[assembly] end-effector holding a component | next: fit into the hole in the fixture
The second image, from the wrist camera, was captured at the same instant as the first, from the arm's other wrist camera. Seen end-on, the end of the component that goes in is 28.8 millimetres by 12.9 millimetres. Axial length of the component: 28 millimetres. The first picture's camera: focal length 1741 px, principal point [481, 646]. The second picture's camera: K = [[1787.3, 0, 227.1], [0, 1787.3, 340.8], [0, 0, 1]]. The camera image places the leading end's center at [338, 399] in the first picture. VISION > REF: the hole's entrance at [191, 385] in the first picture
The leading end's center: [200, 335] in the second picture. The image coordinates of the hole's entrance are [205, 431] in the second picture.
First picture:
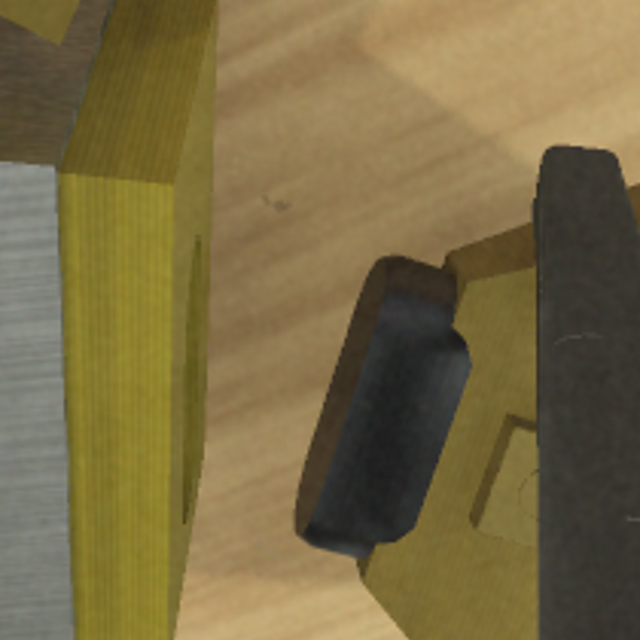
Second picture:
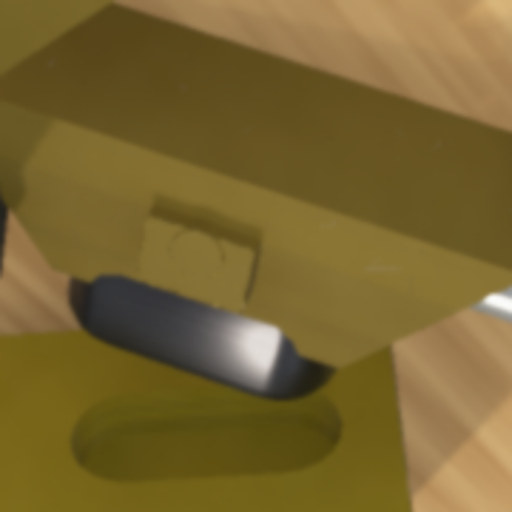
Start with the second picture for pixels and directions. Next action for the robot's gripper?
Swing the component's tail end 14° to the left, pivoting on its leading end. Turn it 19° anticlockwise, as seen from its tail end. Move the component 0.0007 m nearer to the camera. Then slide it straight in.
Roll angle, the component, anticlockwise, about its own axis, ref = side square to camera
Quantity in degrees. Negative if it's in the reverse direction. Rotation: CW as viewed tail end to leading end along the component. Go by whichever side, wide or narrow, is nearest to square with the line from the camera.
-10
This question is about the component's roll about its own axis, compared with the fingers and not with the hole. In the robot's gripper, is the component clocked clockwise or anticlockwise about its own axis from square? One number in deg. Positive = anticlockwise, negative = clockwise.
-18
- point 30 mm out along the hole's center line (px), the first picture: [515, 417]
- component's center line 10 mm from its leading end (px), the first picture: [438, 428]
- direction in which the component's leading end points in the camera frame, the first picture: [-0.93, -0.23, -0.30]
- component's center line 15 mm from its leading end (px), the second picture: [226, 219]
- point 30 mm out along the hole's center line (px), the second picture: [182, 214]
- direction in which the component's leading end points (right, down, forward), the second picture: [-0.18, 0.75, 0.64]
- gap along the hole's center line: 0.0134 m
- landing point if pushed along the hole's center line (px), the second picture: [209, 426]
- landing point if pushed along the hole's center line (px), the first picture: [192, 384]
